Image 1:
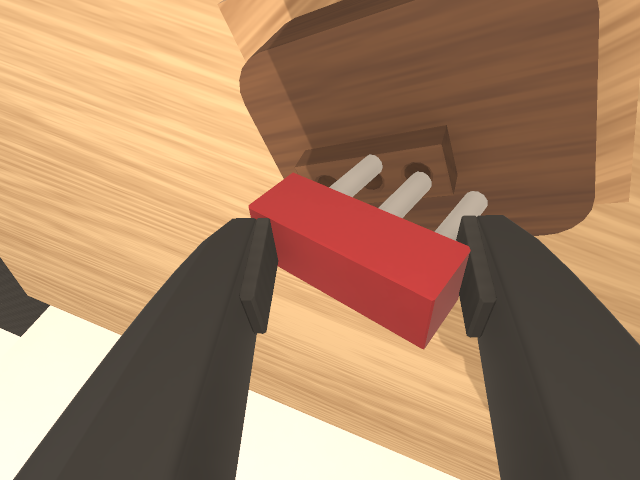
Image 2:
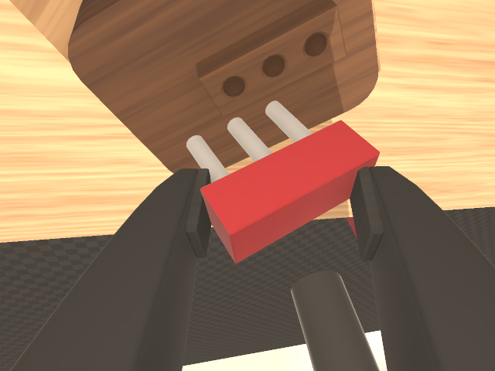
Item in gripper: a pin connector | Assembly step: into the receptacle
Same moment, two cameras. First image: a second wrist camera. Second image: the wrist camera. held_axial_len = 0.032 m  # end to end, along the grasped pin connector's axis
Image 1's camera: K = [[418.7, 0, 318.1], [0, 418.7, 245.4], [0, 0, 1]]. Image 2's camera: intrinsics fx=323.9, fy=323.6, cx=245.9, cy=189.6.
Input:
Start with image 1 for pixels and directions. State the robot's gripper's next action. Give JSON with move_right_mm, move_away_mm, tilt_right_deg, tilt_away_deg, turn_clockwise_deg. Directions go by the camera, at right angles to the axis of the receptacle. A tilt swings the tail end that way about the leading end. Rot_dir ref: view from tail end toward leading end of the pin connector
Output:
{"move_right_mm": -11.1, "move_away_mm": 11.9, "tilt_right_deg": 19, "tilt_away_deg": -2, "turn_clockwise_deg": -19}
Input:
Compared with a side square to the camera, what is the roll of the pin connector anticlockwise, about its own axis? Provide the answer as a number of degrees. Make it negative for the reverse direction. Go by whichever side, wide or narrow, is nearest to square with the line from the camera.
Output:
29
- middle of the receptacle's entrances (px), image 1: (369, 181)
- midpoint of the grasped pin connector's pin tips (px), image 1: (421, 181)
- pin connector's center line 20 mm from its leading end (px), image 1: (369, 234)
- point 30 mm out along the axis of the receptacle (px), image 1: (332, 270)
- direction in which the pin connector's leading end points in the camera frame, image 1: [0.62, -0.57, 0.54]
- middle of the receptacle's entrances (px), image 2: (274, 67)
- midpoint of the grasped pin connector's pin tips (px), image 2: (234, 124)
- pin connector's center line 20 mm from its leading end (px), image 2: (276, 172)
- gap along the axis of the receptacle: 8.7 mm
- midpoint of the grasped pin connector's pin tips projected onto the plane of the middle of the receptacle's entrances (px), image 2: (229, 106)
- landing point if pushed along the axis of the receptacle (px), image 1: (428, 158)
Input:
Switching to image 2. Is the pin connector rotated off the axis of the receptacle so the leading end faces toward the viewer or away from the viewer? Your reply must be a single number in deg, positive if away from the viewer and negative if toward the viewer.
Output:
-7
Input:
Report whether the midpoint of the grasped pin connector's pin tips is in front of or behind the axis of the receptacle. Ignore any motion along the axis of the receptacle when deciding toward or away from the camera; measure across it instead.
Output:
behind
